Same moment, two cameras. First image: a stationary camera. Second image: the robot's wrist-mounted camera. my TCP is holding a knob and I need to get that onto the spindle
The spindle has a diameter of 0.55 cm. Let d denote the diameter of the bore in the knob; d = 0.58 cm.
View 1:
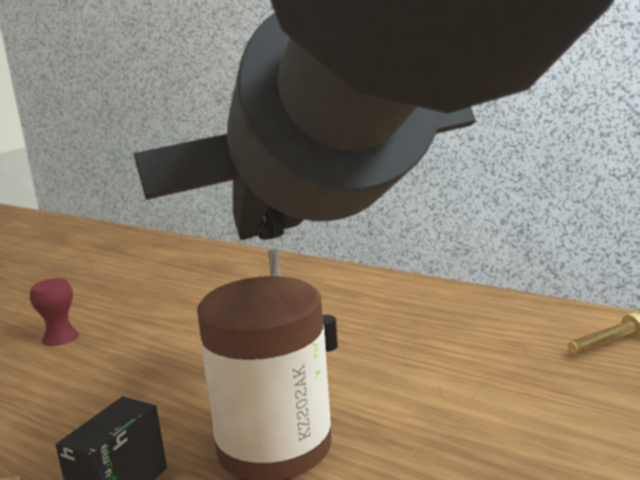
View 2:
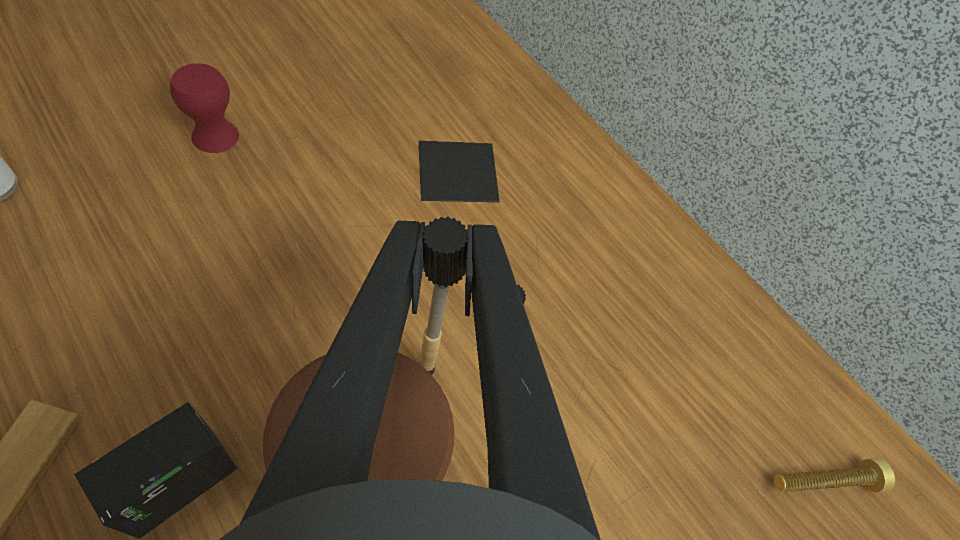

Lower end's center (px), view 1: (271, 235)
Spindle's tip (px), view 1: (273, 250)
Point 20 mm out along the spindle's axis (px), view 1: (269, 215)
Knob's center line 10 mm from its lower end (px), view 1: (268, 217)
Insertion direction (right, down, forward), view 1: [0.07, 0.94, 0.32]
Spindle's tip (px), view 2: (442, 282)
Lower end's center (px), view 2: (444, 268)
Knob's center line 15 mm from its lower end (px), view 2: (445, 243)
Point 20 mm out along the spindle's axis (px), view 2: (447, 251)
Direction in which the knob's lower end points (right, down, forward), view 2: [-0.07, 0.53, 0.84]
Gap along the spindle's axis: 9.0 mm
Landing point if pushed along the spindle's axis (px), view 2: (442, 281)
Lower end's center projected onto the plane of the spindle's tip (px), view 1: (273, 250)
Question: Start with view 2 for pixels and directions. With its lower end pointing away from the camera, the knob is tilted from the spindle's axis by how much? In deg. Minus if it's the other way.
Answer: -1
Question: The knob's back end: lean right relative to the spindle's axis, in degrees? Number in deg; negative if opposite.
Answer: -5
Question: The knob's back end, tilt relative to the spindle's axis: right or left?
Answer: Left
